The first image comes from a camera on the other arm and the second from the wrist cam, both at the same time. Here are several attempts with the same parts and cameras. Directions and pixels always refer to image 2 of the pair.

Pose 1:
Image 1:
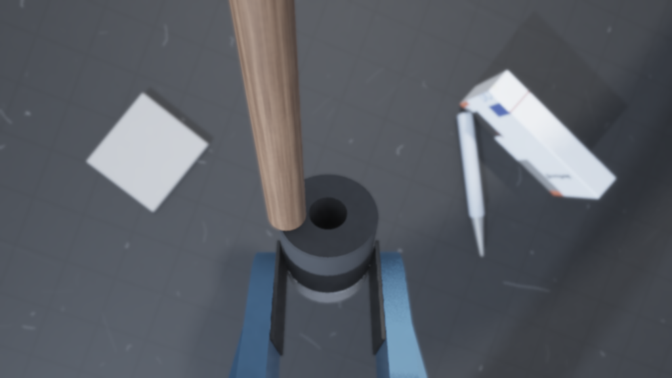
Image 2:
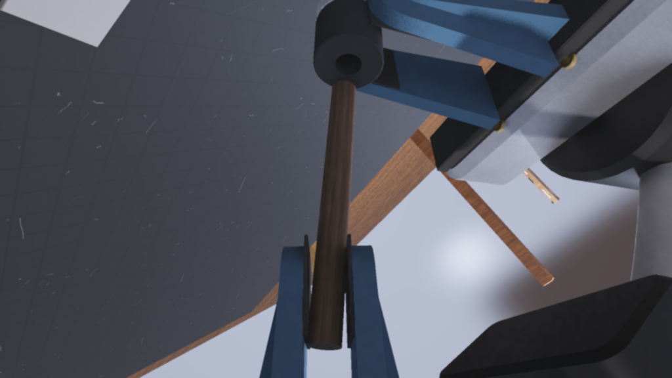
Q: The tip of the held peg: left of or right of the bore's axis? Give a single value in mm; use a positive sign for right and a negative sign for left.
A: -1.3
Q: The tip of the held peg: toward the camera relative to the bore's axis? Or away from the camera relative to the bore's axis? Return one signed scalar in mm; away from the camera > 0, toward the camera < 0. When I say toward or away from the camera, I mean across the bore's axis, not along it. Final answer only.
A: 8.2
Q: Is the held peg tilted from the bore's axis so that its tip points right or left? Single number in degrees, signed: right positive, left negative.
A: 3
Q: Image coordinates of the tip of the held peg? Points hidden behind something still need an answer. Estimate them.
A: (343, 89)
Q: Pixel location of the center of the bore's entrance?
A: (348, 64)
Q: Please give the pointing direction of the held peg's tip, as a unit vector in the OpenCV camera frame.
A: [0.07, -0.84, 0.54]

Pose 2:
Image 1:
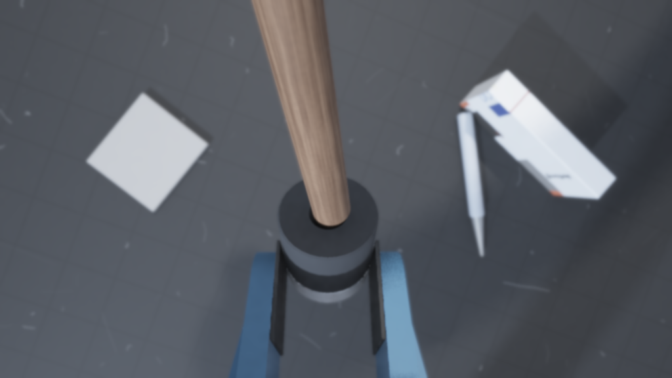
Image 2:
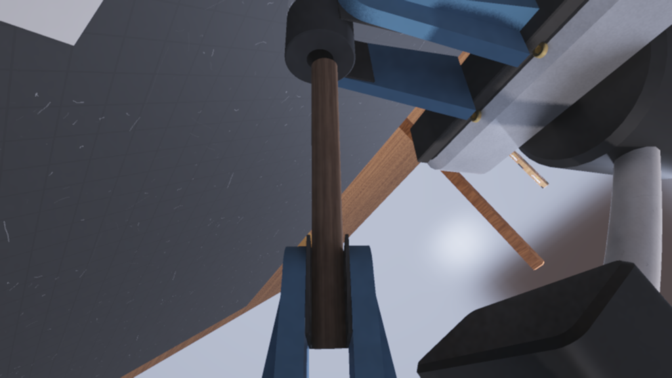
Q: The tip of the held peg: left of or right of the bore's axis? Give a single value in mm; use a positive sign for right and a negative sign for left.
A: 1.2
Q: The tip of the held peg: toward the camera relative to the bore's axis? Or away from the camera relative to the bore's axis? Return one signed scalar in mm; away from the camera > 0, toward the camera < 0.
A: -0.3
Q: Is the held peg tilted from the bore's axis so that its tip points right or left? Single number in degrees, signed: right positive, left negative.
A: 0
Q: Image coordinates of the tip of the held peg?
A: (324, 67)
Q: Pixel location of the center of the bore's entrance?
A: (320, 59)
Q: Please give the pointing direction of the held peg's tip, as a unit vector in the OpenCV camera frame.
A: [-0.03, -0.92, 0.39]

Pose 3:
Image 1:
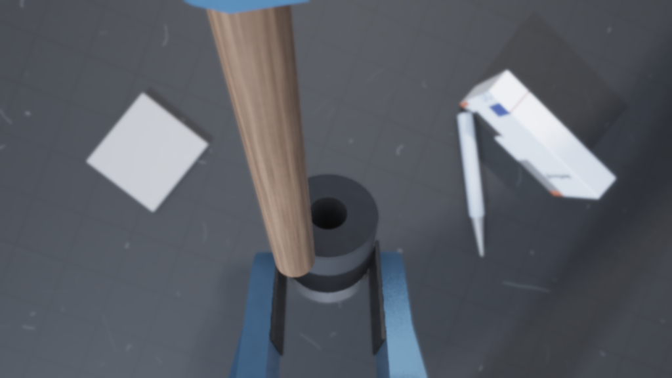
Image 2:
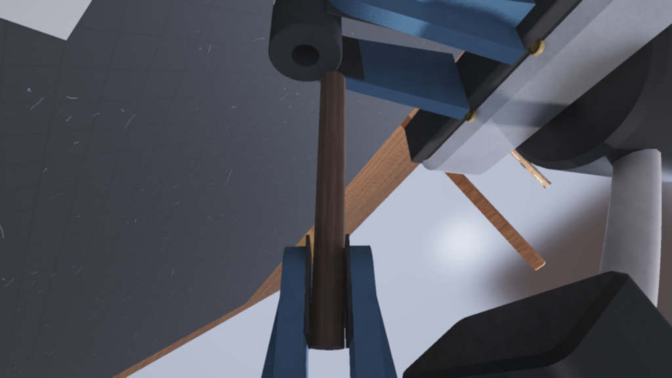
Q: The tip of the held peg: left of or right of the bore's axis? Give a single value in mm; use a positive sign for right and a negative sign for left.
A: 8.2
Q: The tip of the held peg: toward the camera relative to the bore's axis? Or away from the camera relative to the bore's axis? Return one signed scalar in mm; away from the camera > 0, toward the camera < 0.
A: 8.9
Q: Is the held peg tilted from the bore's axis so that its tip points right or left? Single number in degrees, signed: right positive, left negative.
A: 1
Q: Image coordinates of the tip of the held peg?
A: (333, 80)
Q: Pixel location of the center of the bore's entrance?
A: (305, 55)
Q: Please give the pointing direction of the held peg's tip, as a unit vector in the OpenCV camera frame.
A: [0.01, -0.87, 0.49]

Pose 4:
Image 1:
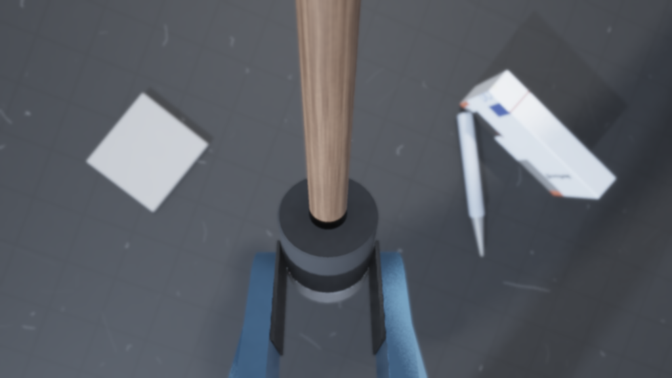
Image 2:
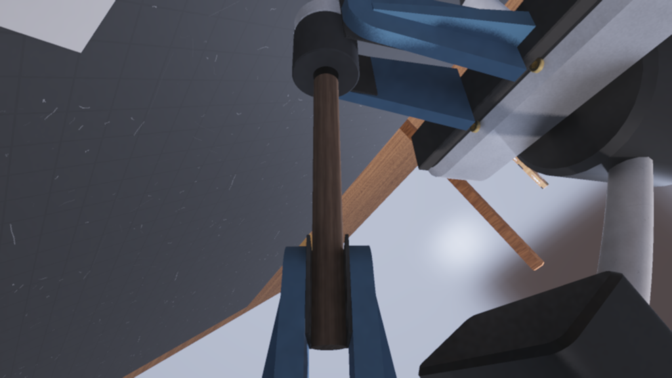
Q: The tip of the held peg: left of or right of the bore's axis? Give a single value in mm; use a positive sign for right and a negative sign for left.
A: 0.0
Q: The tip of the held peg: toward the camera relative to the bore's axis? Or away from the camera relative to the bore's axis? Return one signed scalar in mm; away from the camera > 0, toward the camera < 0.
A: 0.0
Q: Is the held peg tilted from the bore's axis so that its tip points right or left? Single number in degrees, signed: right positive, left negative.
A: 0
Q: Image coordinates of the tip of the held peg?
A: (325, 82)
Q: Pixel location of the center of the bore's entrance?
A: (325, 76)
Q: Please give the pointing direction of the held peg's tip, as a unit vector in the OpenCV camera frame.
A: [-0.02, -0.86, 0.50]
